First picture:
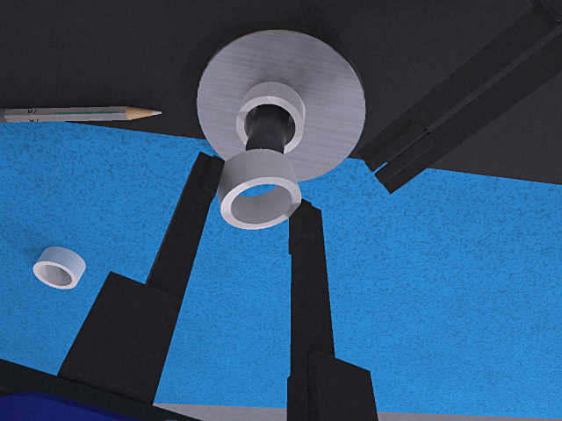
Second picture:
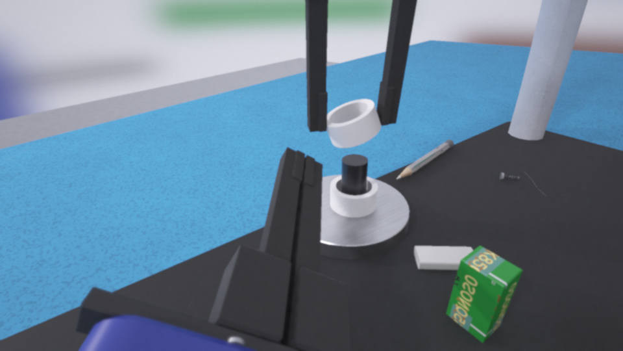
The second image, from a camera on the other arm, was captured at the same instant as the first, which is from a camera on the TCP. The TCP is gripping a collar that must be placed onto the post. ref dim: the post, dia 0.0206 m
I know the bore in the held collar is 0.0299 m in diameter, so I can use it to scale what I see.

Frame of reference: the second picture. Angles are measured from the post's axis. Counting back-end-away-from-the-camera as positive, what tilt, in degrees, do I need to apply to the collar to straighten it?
6.2 degrees

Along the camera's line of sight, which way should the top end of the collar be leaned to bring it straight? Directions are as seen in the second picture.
Away from the camera

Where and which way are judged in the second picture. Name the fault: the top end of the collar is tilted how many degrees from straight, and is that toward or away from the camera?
6.2 degrees toward the camera

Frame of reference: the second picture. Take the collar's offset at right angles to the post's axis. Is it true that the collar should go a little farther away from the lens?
No

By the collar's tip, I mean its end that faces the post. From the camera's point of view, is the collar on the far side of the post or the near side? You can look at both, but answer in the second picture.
The far side

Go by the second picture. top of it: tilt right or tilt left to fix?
right
